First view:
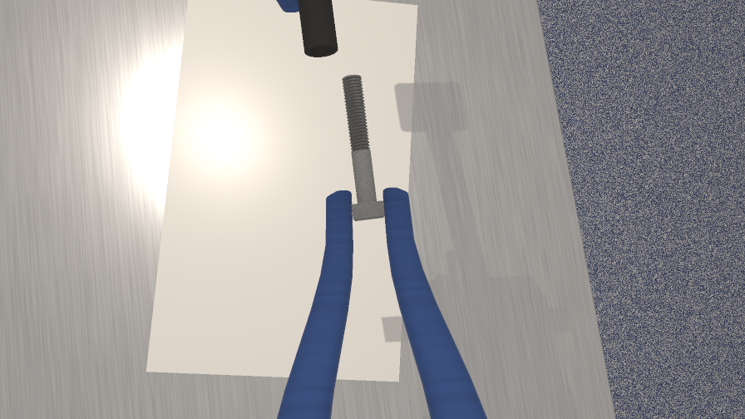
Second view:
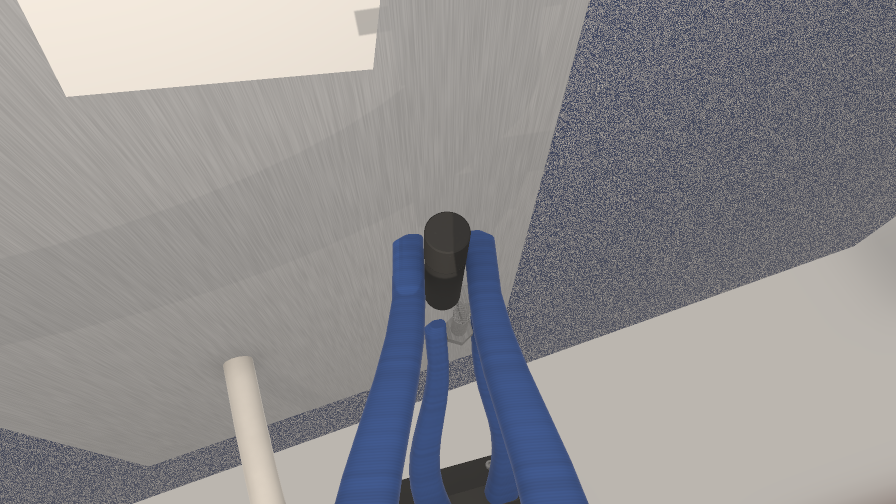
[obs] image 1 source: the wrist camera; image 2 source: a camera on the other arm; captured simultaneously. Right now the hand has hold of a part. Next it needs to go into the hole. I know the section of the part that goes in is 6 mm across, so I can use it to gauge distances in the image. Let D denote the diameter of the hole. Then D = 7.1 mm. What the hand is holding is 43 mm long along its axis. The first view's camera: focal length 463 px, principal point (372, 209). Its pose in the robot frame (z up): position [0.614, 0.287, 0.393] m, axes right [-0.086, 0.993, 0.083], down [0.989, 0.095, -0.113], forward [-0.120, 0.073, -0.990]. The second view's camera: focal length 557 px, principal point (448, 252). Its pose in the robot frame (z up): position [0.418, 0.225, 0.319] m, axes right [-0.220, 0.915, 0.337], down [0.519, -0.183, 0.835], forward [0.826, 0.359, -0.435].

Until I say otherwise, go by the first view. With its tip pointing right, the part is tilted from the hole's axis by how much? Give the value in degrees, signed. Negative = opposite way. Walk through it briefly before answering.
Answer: Tip at (351, 77)
30 mm back along its center line: (363, 176)
If it were straight, that would be at (364, 176)
The difference has a component of 0.6 px left
At about 3.35 px/mm, that's 0.6 / 3.35 = 0.2 mm
Its back end leans asin(0.2 / 30) = 0° that way
Answer: 0
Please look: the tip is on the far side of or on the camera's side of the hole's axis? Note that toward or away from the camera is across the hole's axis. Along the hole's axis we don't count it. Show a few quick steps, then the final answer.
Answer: The first view: tip at (351, 77), hole at (321, 51)
The second view: tip at (466, 293), hole at (442, 293)
Let g be the gap along the axis, d the offset away from the first view's camera, and s the offset to the right in the first view
s ≈ 8.0 mm
In the first view it looks 8.4 mm out along the axis: 0.93 g + 0.35 d - 0.01 s = 8.4
In the second view it looks -0.4 mm out along the axis: 0.33 g - 0.88 d - 0.33 s = -0.4
Solving: g = 8.8 mm, d = 0.8 mm
Answer: far side
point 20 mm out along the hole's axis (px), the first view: (329, 117)
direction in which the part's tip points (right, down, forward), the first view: [-0.12, -0.99, 0.02]
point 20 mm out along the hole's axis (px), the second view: (440, 314)
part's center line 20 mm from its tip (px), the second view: (462, 313)
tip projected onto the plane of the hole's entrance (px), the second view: (468, 283)
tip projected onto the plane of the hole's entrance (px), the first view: (347, 48)
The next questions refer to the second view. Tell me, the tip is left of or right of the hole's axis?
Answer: right
